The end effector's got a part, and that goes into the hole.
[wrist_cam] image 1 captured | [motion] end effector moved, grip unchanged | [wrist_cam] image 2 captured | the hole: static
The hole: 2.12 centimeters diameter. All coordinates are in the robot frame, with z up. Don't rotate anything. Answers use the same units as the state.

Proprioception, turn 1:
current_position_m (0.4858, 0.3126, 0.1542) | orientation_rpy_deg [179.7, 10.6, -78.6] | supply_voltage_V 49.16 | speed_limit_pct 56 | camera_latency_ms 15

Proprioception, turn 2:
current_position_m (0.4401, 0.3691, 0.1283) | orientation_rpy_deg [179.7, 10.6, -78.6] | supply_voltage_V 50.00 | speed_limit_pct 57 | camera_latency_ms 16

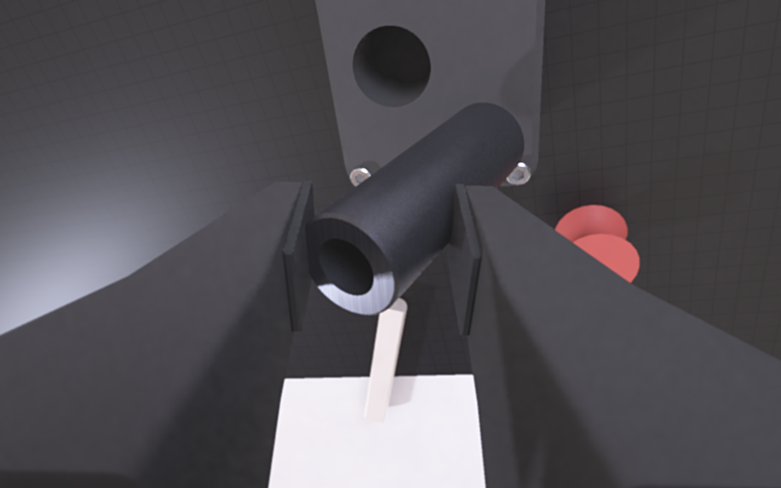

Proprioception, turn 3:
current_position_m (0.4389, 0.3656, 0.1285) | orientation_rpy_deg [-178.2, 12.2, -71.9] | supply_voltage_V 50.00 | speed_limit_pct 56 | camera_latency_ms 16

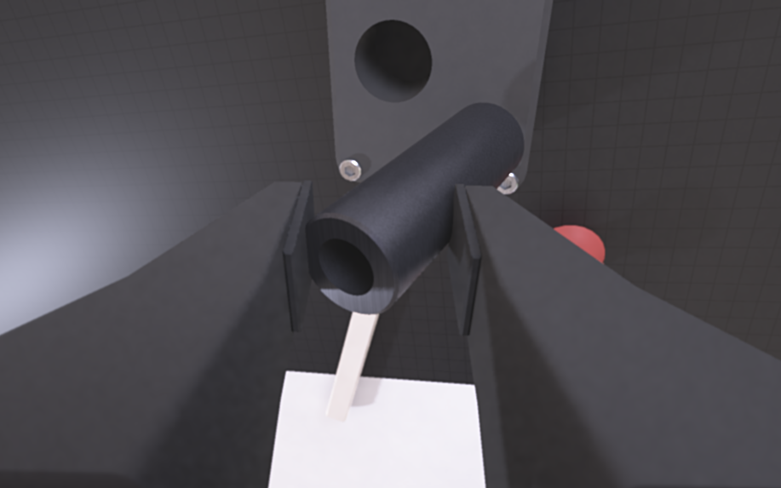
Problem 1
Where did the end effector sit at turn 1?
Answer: (0.4858, 0.3126, 0.1542)
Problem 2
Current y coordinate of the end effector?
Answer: 0.3656 m
